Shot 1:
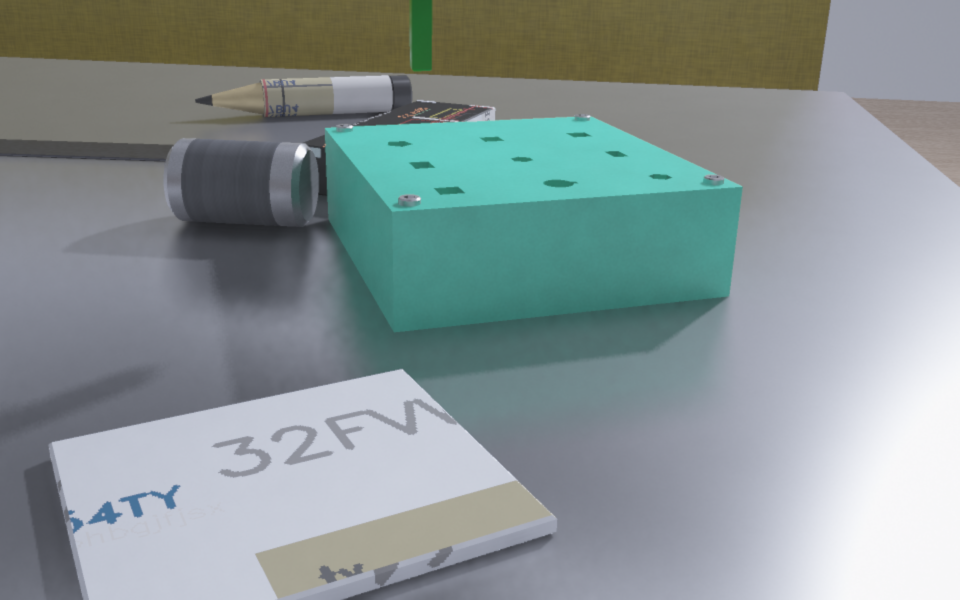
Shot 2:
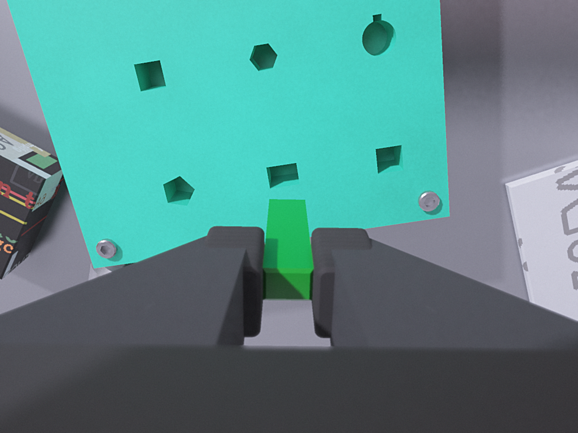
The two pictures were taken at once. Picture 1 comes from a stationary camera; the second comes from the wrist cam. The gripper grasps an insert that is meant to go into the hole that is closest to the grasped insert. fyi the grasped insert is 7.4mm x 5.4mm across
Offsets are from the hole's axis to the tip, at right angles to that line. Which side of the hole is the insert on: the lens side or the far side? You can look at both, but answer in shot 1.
the lens side
